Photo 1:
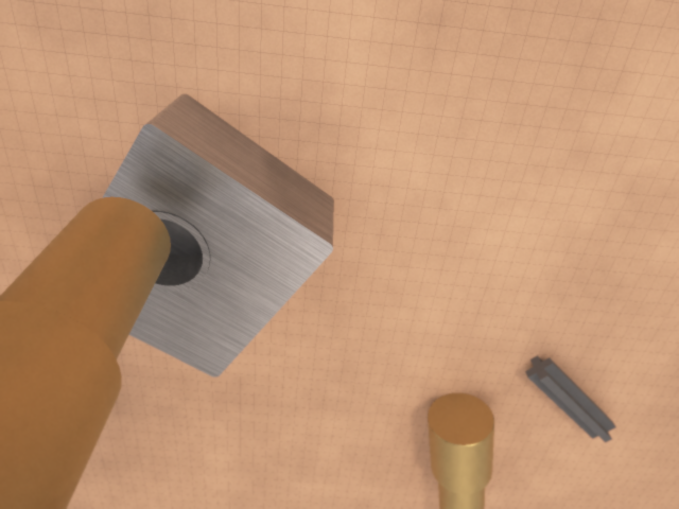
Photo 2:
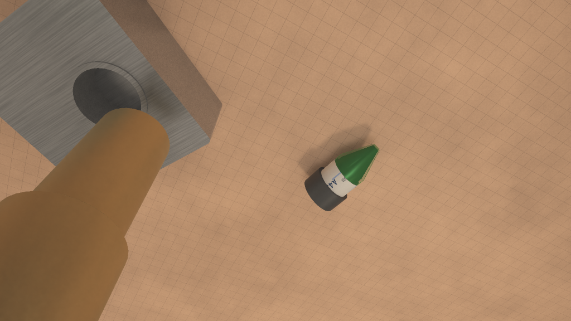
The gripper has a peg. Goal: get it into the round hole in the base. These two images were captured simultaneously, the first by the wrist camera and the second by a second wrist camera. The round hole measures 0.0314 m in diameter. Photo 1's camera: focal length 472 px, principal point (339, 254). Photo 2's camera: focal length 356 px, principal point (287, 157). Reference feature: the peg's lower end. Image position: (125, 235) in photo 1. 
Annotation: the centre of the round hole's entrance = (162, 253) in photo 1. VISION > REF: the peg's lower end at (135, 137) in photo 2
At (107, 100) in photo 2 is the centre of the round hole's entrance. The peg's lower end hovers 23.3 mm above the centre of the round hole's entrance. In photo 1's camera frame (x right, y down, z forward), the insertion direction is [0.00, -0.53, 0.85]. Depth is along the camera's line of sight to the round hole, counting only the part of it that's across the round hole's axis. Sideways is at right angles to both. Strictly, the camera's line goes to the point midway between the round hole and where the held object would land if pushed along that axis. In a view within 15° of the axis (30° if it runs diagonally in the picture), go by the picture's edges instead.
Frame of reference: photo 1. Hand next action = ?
Shift the peg 14 mm to the right and 16 mm away from the viewer. Then guide it straight in.
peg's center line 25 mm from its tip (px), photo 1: (95, 279)
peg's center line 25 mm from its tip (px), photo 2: (111, 171)
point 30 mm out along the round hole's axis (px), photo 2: (76, 129)
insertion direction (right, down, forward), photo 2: [-0.01, -0.54, 0.84]
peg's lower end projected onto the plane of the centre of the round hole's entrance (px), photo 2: (152, 113)
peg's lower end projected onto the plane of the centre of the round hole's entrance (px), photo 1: (149, 204)

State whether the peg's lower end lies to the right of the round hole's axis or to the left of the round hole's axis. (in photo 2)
right
